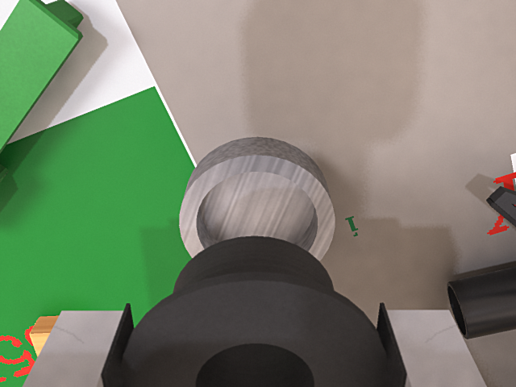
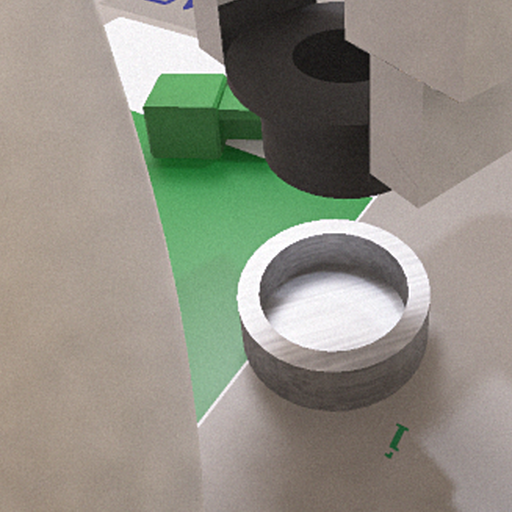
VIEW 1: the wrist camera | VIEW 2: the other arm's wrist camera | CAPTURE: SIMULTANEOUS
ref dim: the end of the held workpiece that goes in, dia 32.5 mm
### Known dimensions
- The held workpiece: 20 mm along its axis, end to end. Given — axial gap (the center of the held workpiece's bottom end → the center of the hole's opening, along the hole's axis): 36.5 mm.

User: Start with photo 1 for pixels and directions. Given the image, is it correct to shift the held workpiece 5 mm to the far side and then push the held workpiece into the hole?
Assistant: Yes. It's already straight, so go ahead.
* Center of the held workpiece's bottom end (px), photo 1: (253, 304)
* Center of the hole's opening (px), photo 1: (257, 226)
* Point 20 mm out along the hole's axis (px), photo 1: (256, 272)
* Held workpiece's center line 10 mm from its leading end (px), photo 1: (254, 341)
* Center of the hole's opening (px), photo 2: (333, 286)
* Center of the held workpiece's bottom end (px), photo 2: (345, 142)
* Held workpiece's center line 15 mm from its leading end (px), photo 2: (345, 78)
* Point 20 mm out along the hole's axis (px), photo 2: (330, 217)
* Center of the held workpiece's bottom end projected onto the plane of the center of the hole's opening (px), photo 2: (348, 275)
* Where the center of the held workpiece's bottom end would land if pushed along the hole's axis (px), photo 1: (255, 211)
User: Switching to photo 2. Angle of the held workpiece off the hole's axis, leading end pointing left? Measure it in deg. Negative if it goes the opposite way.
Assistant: 1
